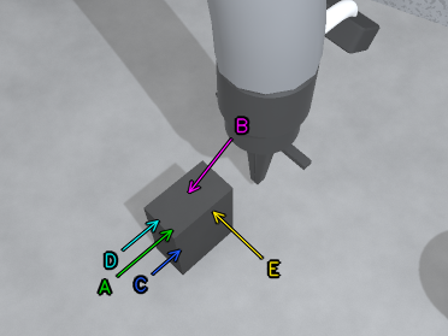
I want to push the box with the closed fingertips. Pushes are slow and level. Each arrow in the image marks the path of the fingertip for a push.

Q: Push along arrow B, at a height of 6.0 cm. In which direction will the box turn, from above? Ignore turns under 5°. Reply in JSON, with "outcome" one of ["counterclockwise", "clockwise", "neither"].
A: {"outcome": "counterclockwise"}
